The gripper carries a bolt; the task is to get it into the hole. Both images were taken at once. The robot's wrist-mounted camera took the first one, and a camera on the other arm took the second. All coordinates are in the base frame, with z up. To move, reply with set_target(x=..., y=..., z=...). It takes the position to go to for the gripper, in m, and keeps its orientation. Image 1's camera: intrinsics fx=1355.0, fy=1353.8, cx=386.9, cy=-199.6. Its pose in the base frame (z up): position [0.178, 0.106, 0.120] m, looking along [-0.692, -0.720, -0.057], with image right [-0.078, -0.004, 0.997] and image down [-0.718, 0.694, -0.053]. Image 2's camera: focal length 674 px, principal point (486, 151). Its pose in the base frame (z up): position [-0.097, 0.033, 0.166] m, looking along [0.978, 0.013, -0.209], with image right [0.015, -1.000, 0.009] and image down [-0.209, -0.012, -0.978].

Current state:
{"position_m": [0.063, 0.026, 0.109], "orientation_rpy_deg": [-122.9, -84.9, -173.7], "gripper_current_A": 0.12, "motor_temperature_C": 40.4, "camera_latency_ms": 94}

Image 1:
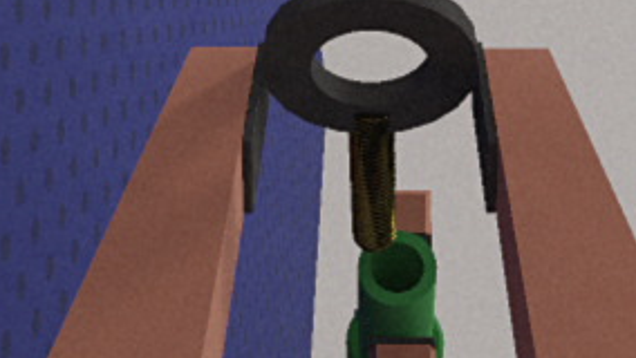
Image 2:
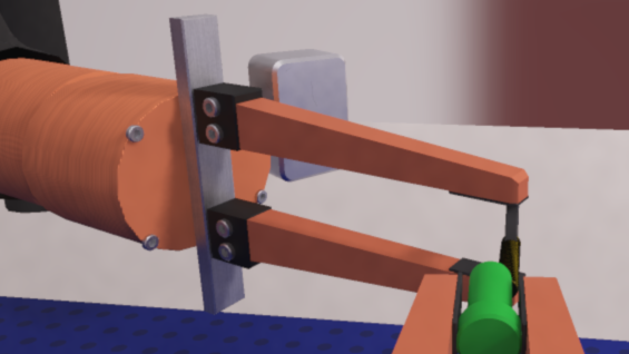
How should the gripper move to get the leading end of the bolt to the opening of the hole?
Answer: set_target(x=0.062, y=0.029, z=0.112)
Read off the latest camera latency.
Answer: 94 ms
